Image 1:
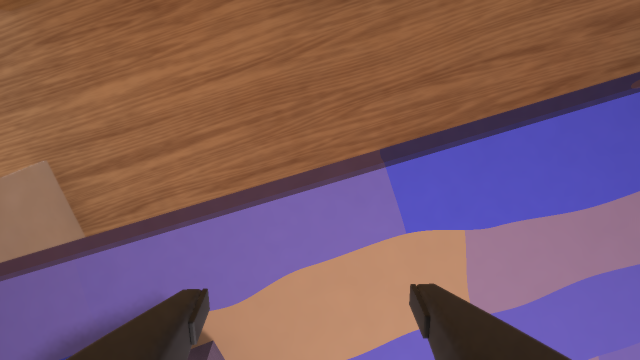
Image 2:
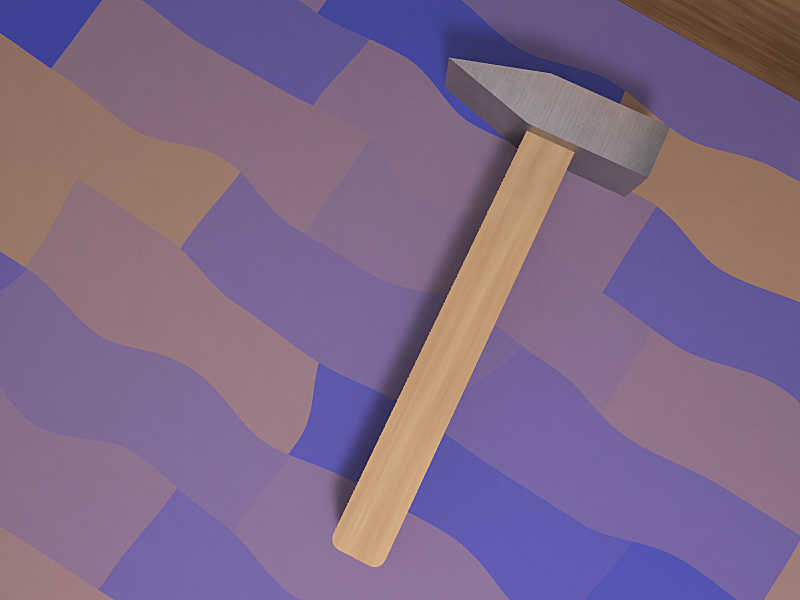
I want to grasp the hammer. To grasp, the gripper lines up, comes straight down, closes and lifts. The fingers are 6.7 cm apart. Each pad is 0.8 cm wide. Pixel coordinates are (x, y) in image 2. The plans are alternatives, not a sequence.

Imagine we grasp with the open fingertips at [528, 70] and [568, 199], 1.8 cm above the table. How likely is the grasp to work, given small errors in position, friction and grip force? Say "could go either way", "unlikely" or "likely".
could go either way

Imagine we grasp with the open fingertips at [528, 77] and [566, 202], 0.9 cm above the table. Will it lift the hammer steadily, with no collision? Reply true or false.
true

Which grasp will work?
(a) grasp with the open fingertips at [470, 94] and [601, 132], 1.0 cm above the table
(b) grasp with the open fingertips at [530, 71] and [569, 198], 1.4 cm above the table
(b)
